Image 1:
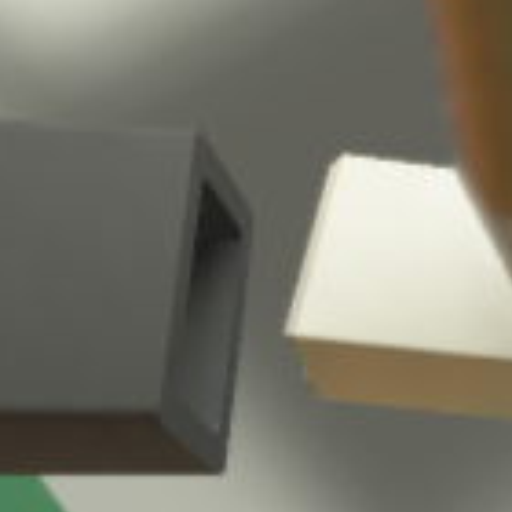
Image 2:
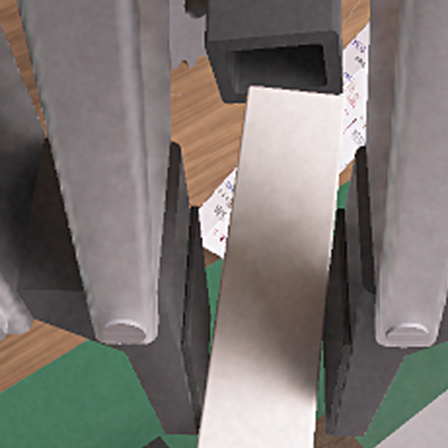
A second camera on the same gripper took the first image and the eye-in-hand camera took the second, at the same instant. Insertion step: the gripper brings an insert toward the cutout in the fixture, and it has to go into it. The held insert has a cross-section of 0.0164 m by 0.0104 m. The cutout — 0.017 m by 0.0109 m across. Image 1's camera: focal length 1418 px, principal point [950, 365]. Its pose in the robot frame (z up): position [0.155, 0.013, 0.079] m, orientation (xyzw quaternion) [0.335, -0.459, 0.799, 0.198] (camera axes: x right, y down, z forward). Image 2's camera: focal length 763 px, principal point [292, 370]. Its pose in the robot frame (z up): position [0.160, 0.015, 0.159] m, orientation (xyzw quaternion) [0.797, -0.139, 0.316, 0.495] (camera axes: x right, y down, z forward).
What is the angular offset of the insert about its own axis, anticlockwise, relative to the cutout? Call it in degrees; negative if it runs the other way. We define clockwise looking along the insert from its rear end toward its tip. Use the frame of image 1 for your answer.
-9
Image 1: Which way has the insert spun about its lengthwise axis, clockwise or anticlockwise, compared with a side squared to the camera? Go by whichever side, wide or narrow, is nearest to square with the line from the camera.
clockwise
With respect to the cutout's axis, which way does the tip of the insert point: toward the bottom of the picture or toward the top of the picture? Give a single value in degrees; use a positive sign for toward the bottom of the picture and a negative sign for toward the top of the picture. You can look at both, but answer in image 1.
-5
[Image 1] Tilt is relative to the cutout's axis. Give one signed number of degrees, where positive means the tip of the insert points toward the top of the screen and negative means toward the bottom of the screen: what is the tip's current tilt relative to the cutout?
5
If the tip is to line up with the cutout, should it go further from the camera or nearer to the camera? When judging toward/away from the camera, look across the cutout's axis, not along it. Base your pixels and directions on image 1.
nearer
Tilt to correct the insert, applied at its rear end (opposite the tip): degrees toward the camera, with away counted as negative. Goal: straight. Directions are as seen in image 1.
-2°
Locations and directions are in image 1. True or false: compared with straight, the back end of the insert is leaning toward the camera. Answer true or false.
true
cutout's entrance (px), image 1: [211, 308]
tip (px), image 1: [318, 276]
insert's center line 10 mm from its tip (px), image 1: [452, 291]
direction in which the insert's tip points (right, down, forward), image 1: [-0.98, -0.11, -0.17]
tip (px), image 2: [296, 106]
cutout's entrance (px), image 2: [276, 69]
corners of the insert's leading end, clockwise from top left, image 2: [252, 84], [342, 94], [337, 127], [253, 117]
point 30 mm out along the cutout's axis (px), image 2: [275, 223]
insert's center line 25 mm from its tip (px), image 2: [280, 236]
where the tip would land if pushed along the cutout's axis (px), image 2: [296, 72]
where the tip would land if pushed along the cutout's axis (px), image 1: [220, 273]
